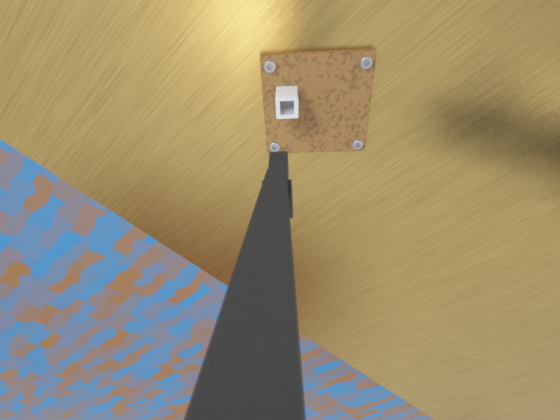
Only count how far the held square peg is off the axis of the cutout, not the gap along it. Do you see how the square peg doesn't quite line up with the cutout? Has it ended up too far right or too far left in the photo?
It's ended up too far left.
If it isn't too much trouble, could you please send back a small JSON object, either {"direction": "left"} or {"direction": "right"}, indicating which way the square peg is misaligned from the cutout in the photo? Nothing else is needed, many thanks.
{"direction": "left"}
